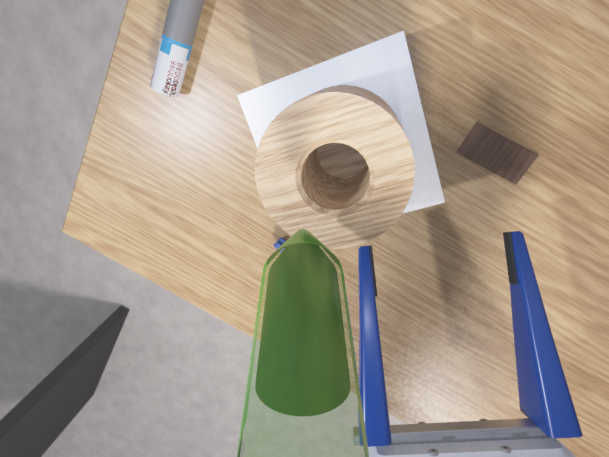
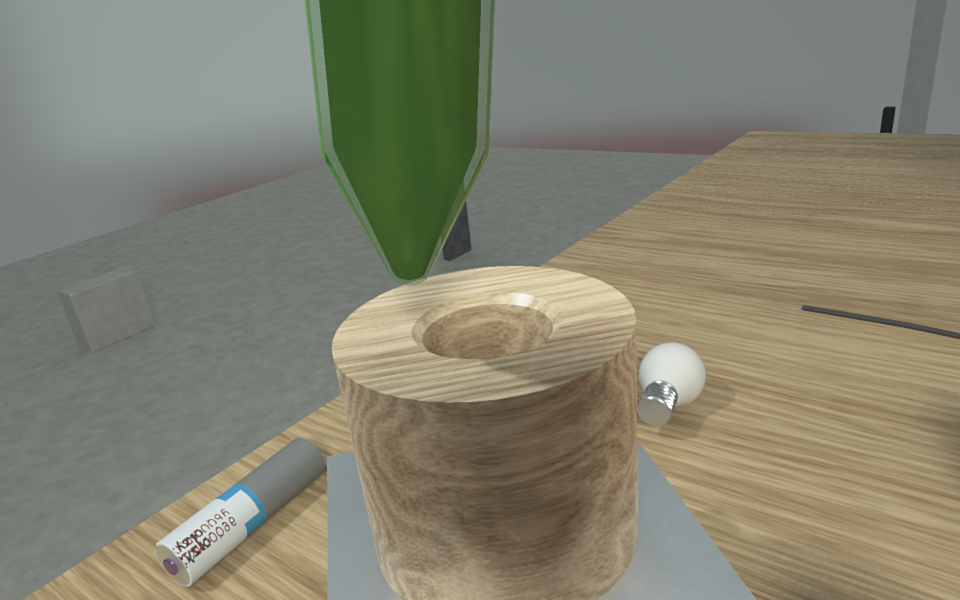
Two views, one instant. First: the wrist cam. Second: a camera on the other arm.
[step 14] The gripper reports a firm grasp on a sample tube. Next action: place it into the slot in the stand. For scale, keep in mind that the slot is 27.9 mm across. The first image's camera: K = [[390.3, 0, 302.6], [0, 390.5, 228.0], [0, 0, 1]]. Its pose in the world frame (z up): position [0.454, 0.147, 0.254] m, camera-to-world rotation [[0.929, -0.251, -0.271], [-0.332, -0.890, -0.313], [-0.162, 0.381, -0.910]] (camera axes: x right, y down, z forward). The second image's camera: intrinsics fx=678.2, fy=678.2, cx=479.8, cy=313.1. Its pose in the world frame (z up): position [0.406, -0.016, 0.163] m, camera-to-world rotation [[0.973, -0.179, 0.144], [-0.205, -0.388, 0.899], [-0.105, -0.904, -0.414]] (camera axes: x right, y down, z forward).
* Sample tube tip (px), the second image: (409, 275)
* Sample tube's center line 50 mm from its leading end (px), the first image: (302, 338)
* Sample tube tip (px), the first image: (302, 236)
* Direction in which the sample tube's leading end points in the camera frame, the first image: [0.00, -0.53, 0.85]
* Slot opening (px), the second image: (486, 322)
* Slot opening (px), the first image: (334, 178)

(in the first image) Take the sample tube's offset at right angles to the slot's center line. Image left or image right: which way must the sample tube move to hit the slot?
Image right

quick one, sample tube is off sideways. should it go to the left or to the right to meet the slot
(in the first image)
to the right
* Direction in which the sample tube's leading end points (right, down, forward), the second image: [-0.03, 0.82, 0.58]

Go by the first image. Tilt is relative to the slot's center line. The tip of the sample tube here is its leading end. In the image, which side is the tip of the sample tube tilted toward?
Left

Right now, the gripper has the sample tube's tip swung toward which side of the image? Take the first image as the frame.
Left
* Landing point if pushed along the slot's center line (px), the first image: (310, 218)
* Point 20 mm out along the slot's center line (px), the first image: (329, 193)
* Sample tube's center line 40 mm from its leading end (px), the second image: (402, 41)
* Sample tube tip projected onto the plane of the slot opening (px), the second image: (423, 365)
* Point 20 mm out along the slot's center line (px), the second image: (476, 232)

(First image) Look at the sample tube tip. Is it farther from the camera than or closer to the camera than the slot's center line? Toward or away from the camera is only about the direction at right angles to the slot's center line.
Farther
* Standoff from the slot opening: 18.6 mm

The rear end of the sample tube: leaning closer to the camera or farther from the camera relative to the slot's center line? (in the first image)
Farther

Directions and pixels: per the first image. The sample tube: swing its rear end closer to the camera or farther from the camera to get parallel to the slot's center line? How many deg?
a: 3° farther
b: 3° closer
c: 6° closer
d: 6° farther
c
